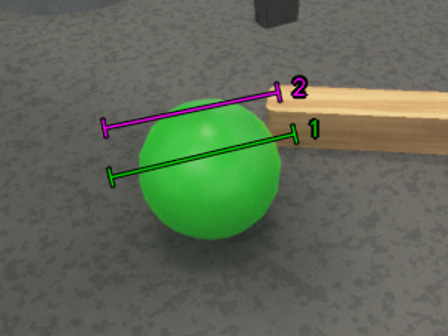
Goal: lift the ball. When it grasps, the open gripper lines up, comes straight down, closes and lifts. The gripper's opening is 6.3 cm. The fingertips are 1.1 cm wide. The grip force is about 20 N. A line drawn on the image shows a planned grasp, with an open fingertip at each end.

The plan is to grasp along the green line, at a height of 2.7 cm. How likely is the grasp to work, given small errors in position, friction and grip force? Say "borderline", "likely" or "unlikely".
likely
